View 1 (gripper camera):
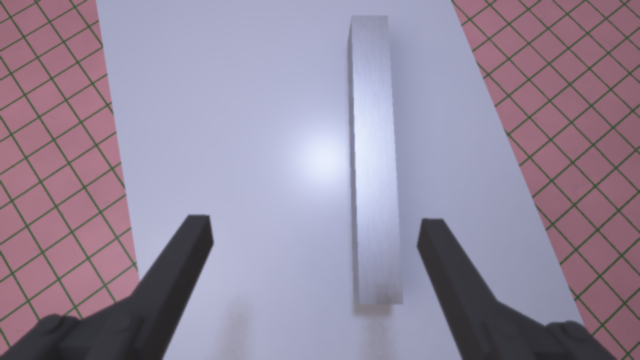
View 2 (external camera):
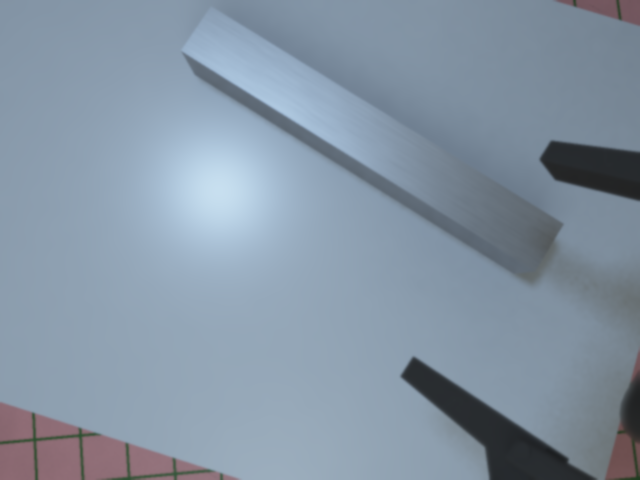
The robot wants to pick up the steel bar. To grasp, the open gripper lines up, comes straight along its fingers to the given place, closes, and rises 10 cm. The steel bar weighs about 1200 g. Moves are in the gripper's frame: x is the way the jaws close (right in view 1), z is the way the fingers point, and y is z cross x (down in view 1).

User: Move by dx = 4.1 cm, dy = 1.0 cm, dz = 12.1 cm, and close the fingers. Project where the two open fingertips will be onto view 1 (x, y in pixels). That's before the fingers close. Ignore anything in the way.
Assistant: (324, 136) and (430, 138)

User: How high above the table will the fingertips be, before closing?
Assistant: 1.7 cm

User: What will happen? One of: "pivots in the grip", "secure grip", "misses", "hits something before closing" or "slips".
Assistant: secure grip

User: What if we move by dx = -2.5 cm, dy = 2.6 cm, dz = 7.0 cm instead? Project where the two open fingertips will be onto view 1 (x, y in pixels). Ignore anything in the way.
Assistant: (209, 193) and (336, 195)

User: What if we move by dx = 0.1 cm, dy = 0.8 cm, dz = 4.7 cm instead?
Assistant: (243, 185) and (392, 188)

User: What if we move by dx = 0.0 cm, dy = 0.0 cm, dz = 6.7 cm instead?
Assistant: (248, 153) and (385, 155)

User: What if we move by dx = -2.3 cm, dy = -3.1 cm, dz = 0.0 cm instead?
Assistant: (122, 145) and (359, 150)

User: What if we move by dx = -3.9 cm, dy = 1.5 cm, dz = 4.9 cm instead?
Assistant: (165, 195) and (310, 197)

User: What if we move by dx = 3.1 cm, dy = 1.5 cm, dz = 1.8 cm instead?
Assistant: (304, 236) and (476, 238)

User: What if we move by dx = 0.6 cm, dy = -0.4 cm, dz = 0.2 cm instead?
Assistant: (229, 217) and (436, 220)
